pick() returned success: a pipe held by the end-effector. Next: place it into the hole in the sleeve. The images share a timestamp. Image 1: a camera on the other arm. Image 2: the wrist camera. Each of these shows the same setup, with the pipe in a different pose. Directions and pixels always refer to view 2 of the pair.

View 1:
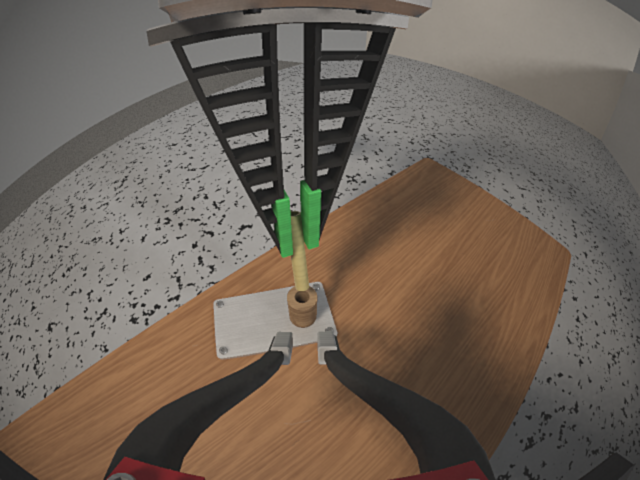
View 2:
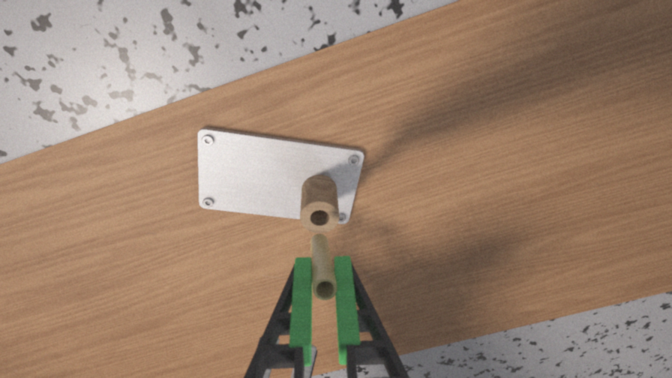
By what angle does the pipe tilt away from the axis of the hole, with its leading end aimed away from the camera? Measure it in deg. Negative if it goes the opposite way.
20
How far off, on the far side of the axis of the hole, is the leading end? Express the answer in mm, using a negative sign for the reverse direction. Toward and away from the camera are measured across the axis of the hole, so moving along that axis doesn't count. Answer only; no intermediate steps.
2.5
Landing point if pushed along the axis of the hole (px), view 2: (318, 222)
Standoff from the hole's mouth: 15.8 mm

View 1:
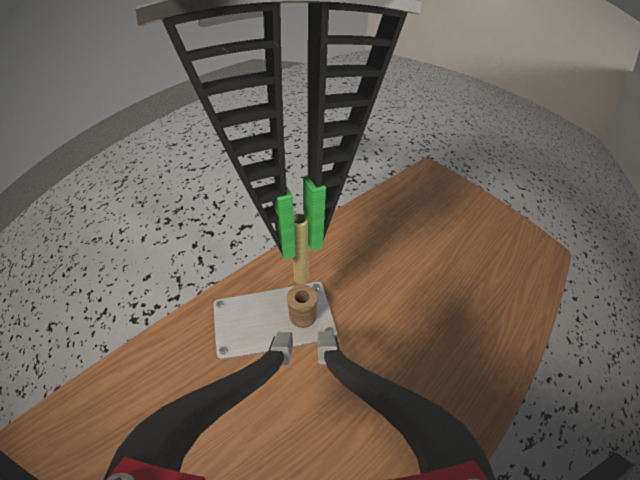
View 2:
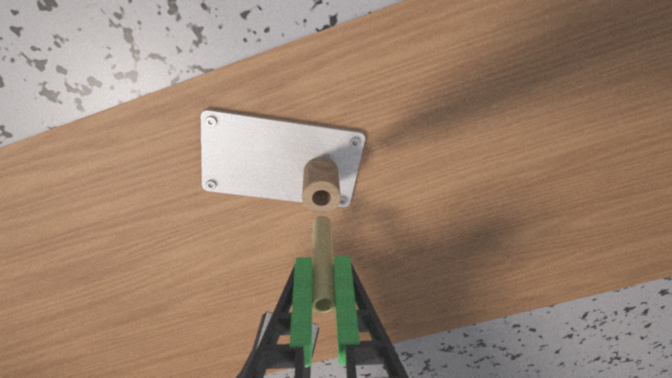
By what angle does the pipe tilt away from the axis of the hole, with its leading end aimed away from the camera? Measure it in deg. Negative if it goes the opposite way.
0
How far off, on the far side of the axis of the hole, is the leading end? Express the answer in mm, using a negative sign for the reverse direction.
0.0
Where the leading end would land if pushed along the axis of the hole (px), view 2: (321, 198)
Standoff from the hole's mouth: 21.4 mm

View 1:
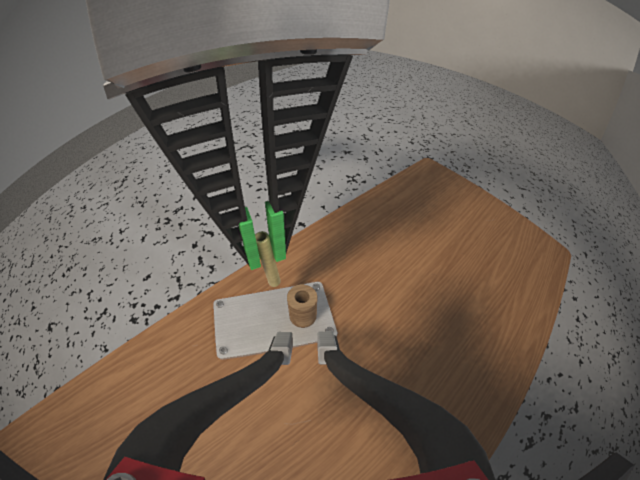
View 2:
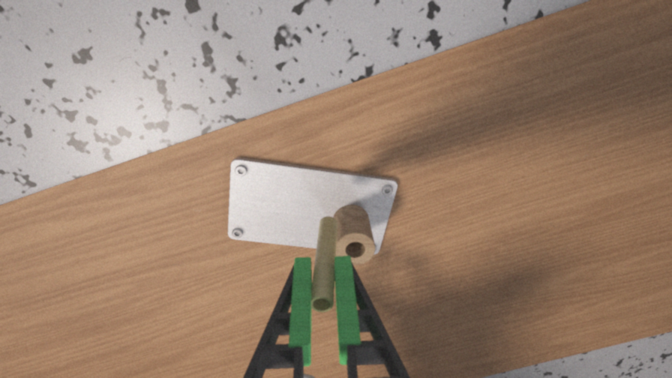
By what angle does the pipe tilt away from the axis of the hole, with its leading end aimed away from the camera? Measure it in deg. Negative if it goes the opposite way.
-2
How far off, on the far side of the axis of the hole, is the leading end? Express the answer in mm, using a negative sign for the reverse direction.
-18.5
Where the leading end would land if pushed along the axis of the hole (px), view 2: (328, 221)
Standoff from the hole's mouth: 2.0 mm

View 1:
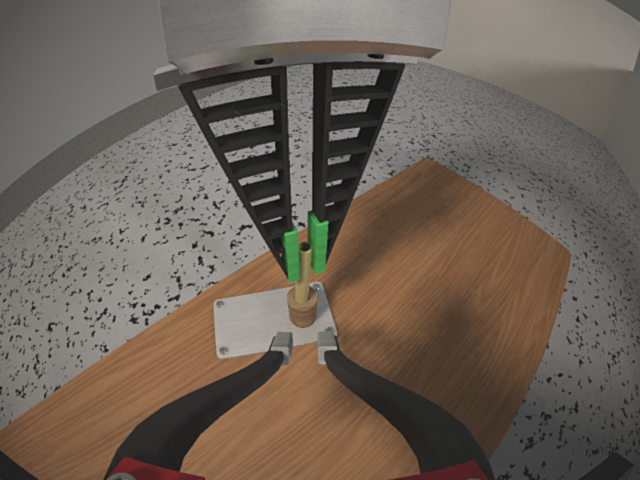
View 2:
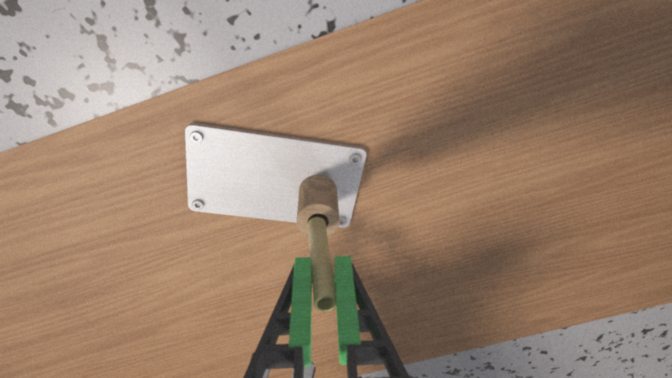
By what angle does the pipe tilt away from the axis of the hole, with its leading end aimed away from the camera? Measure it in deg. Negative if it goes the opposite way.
2
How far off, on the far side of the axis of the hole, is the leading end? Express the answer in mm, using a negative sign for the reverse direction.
1.2
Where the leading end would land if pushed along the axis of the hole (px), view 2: (316, 224)
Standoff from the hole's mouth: 0.5 mm
